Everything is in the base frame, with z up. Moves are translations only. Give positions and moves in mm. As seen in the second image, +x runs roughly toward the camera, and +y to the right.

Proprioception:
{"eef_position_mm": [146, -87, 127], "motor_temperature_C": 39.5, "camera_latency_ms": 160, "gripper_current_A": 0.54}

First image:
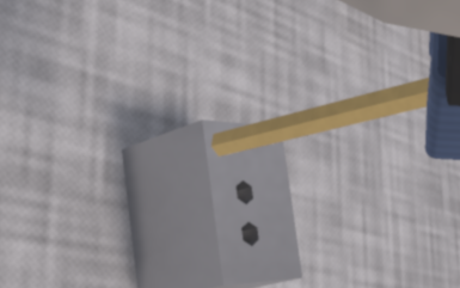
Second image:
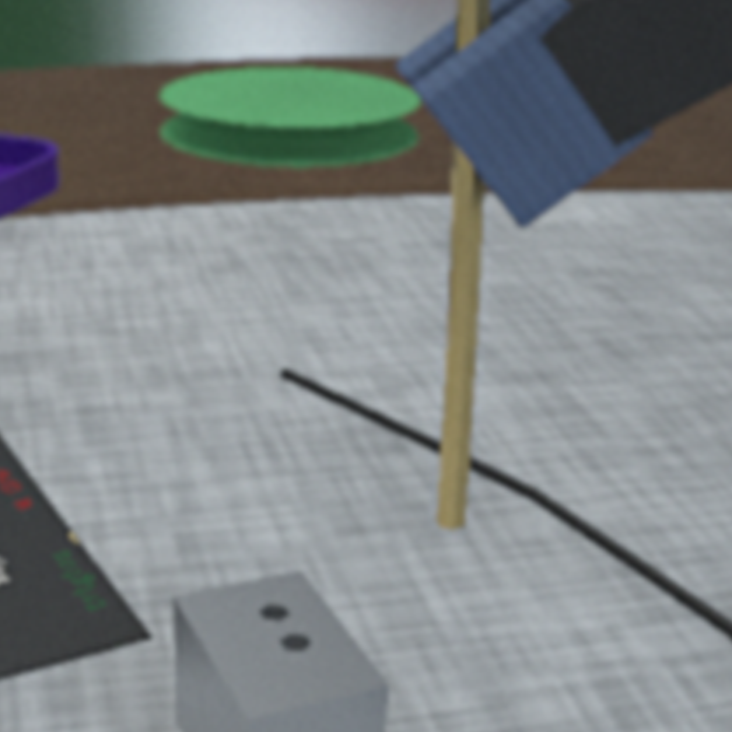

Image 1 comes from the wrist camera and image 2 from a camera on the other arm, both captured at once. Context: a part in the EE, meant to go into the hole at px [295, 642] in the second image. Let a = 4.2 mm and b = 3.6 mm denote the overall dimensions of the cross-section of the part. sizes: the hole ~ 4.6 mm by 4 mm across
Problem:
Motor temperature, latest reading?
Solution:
39.5 C
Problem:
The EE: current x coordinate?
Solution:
146
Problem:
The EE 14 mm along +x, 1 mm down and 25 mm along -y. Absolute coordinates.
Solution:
[160, -112, 126]
